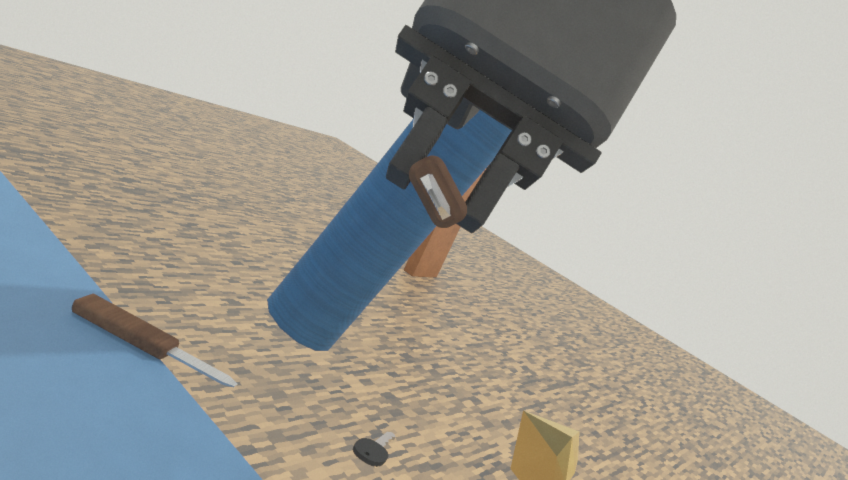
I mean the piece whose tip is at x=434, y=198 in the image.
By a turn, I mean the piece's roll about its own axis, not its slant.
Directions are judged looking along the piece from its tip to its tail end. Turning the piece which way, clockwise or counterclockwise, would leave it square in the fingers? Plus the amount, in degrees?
29° counterclockwise

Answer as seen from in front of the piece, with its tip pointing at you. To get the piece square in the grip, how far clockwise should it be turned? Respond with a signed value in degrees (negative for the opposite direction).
-29

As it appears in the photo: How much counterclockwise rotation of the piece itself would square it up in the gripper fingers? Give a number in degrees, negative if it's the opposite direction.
+29

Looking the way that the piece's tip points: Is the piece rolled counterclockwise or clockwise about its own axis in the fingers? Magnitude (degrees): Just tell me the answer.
29° counterclockwise
